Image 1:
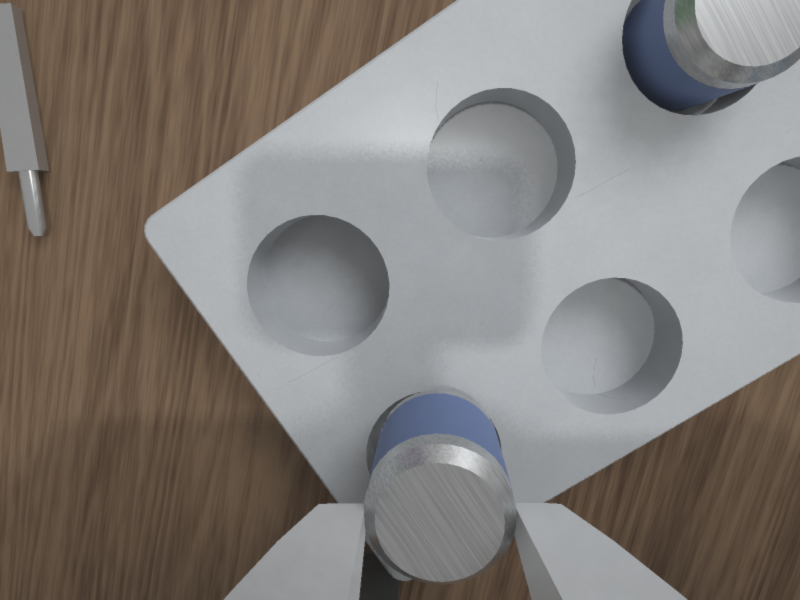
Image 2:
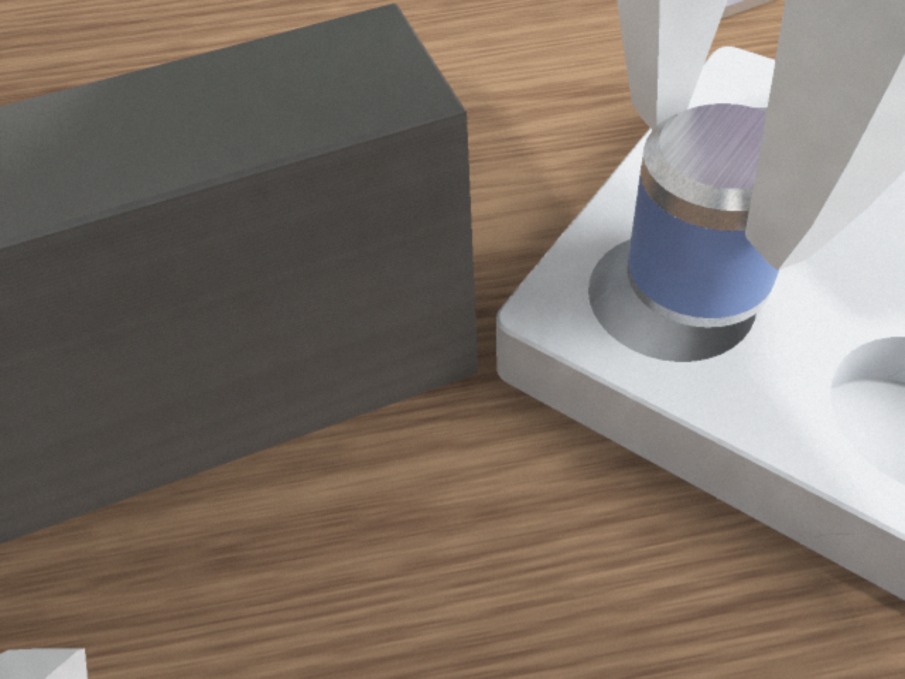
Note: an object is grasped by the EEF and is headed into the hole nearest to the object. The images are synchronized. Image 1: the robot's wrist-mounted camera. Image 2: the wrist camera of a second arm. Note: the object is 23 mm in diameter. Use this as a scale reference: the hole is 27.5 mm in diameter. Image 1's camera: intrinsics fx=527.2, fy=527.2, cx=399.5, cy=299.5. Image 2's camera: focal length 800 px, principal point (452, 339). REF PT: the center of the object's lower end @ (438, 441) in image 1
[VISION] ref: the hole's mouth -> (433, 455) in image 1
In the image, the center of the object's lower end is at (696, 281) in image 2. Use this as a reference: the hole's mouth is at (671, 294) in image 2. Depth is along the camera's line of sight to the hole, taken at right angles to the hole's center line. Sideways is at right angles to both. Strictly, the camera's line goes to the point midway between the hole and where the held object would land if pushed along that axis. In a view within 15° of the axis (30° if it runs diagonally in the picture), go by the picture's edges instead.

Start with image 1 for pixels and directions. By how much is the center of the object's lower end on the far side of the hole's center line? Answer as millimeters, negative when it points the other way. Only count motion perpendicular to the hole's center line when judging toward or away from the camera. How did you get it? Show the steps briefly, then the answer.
Image 1: leading end at (438, 441), hole at (433, 455)
Image 2: leading end at (696, 281), hole at (671, 294)
Let g be the gap along the axis, d the offset away from image 1's camera, and s the offset to the right in image 1
s ≈ 1.2 mm
In image 1 it looks -2.5 mm out along the axis: 0.44 g + 0.9 d - 0.01 s = -2.5
In image 2 it looks 2.9 mm out along the axis: 0.65 g - 0.57 d - 0.49 s = 2.9
Solving: g = 2.1 mm, d = -3.8 mm
So: -3.8
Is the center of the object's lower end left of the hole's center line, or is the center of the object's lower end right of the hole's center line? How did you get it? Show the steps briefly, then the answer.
Leading end at (438, 441), hole at (433, 455)
Gap along the axis ≈ 2.1 mm
Pushed straight in, it lands at (437, 437)
Its miss has a component of 6.0 px right
Scale that way ≈ 4.94 px/mm
Offset = 6.0 / 4.94 = 1.2 mm
So: Right
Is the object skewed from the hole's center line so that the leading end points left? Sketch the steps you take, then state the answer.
Leading end at (438, 441)
20 mm back along its center line: (438, 495)
If it were straight, that would be at (445, 495)
The difference has a component of 6.8 px left
At about 6.23 px/mm, that's 6.8 / 6.23 = 1.1 mm
Its tail end leans asin(1.1 / 20) = 3° that way, so its leading end points right
So: No
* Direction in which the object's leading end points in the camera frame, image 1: [0.07, -0.17, 0.98]
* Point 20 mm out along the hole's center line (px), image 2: (694, 207)
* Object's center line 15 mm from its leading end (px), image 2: (713, 213)
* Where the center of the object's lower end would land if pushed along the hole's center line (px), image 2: (694, 289)
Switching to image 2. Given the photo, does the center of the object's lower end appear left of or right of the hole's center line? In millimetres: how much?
3.3 mm right
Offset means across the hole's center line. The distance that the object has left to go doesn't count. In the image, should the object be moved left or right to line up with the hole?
Left
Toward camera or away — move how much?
2.1 mm toward the camera.
